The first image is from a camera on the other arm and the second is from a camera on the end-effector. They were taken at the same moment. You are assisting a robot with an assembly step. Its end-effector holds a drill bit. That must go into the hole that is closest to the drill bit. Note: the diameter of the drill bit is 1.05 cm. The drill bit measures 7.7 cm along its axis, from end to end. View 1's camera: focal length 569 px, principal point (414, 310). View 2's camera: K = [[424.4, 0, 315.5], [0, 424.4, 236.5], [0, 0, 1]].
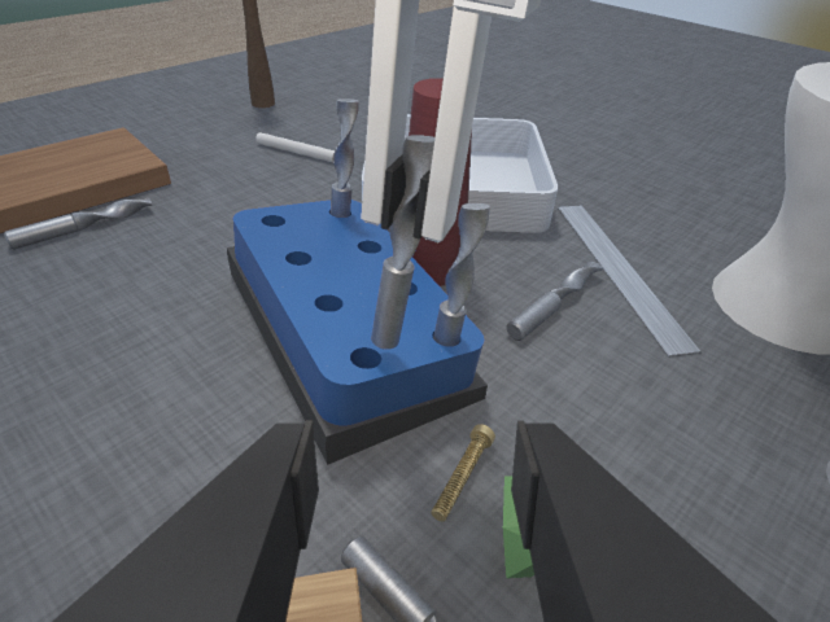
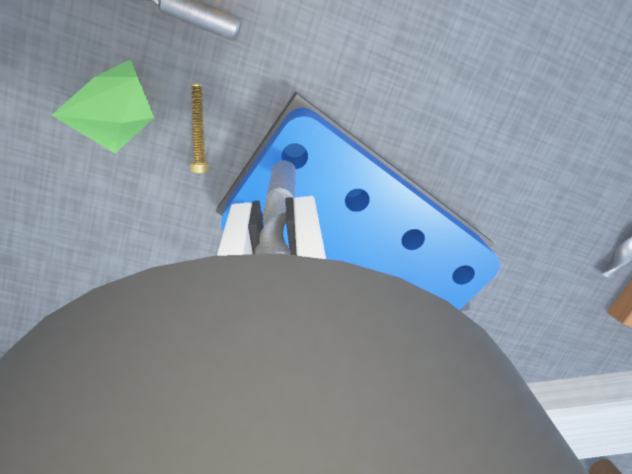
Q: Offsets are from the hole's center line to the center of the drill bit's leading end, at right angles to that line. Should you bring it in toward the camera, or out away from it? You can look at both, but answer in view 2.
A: In toward the camera
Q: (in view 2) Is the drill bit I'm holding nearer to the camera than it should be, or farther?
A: It's farther than it should be.
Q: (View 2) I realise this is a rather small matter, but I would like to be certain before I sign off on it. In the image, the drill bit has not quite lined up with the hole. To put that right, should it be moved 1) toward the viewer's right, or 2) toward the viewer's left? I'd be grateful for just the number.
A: 1
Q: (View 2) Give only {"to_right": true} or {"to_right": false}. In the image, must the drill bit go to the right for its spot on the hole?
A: {"to_right": true}
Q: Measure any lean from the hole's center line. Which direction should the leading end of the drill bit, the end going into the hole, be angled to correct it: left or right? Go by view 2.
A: left
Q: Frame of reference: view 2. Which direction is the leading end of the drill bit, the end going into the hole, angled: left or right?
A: right
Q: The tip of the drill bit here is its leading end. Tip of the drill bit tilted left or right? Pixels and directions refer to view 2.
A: Right
